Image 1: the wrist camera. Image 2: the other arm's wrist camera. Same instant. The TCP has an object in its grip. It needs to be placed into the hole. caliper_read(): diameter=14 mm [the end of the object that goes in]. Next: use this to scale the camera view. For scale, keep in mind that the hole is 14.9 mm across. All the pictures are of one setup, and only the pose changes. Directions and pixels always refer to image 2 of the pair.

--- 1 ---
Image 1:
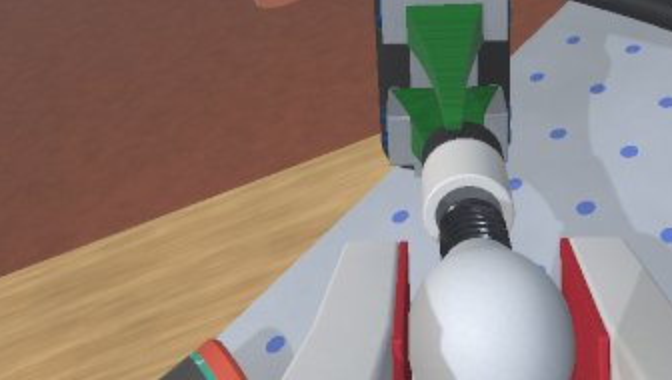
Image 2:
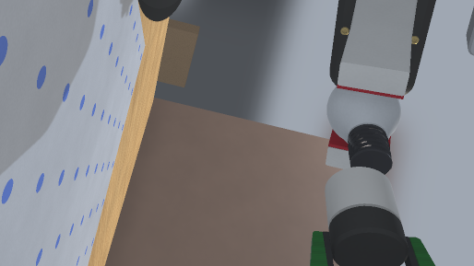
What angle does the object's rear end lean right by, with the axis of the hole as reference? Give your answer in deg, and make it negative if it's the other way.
+3

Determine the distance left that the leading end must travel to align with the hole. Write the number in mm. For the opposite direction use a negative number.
+6
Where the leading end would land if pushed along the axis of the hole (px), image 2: (377, 191)

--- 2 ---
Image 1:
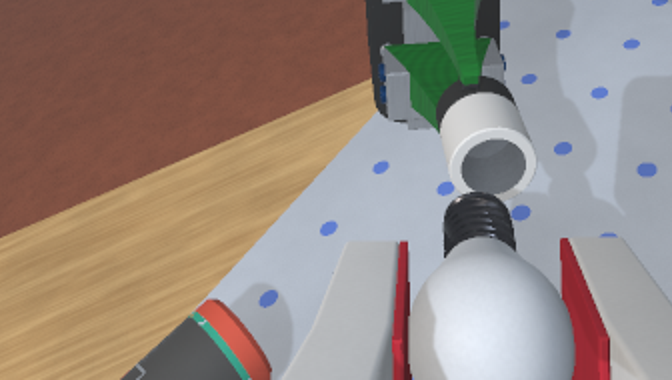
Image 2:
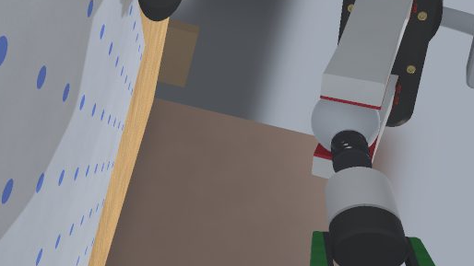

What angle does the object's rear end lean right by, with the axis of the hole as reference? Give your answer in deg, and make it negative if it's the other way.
0
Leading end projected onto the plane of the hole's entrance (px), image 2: (359, 205)

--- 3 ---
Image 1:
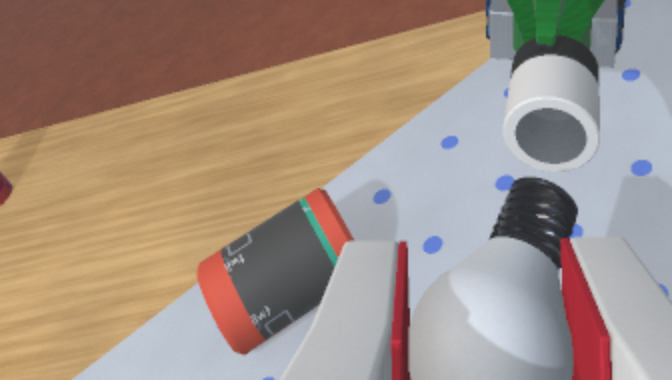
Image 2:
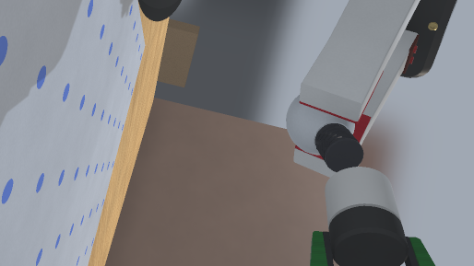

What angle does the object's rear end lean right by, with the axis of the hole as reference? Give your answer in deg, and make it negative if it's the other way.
-14

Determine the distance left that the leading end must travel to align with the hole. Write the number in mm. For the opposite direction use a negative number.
-2
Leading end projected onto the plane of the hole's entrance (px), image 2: (350, 189)

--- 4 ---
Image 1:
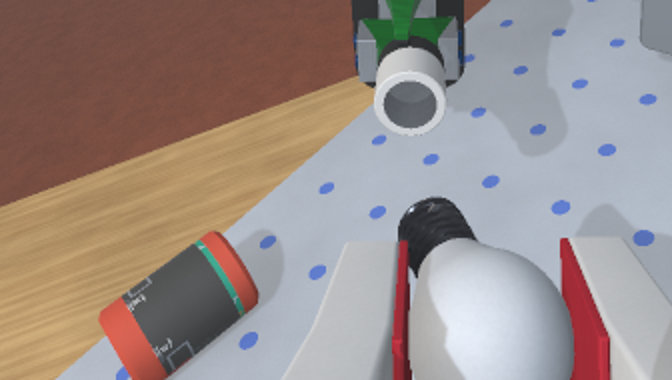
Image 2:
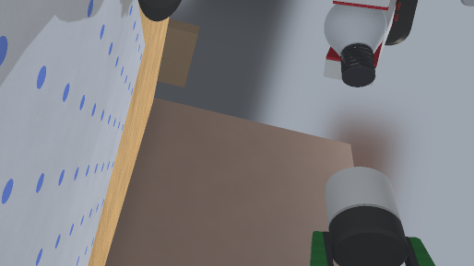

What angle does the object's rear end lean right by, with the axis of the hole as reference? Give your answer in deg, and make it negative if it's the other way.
+7

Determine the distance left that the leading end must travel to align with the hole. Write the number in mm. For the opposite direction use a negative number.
+9
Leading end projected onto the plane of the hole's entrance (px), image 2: (385, 180)

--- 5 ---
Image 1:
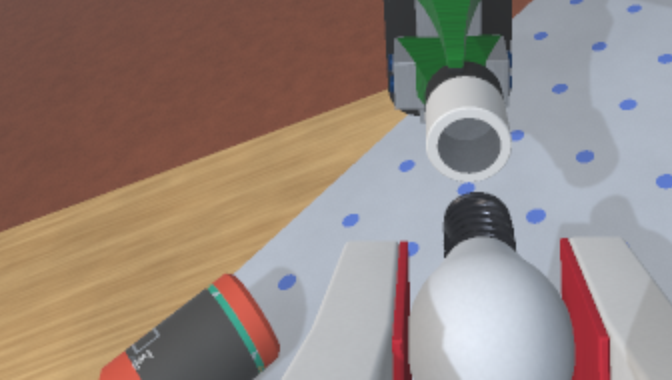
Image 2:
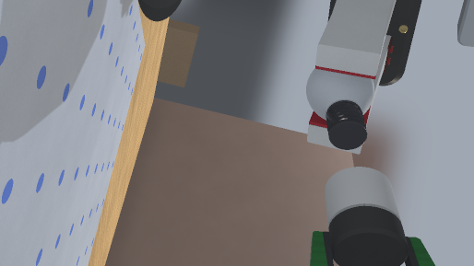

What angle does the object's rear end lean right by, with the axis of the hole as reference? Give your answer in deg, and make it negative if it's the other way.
0

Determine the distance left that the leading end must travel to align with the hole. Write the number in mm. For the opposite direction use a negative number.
0
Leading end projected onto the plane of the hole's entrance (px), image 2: (357, 189)

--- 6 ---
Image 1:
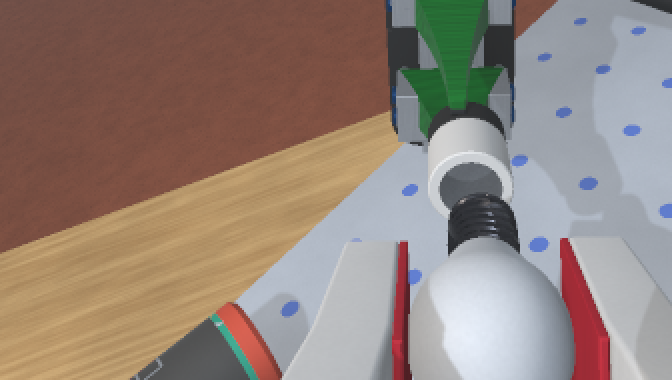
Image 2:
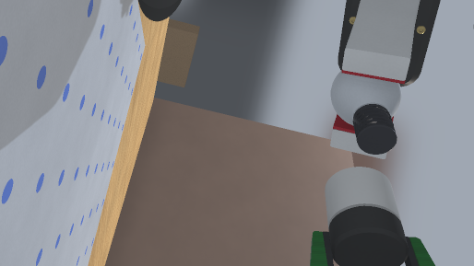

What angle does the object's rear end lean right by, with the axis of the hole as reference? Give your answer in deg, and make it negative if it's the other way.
0

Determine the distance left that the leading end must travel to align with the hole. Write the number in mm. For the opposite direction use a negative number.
+9
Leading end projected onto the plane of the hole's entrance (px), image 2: (390, 189)
